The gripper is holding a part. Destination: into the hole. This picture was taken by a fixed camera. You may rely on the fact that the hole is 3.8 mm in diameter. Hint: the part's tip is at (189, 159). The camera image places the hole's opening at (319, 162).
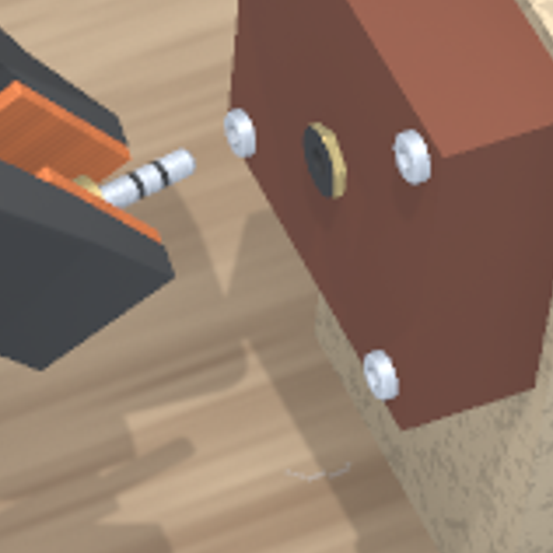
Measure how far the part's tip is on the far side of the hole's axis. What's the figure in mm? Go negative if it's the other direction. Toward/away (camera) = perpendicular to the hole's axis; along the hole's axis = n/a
-7.8
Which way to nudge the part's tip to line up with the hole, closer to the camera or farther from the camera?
Farther
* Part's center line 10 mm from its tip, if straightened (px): (115, 182)
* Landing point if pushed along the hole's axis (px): (327, 117)
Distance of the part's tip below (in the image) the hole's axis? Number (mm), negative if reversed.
-5.0
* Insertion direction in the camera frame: [0.93, -0.30, 0.22]
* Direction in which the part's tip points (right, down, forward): [0.85, -0.42, 0.31]
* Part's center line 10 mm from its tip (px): (121, 192)
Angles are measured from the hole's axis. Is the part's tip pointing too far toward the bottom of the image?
No
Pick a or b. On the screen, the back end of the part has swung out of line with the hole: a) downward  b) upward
a
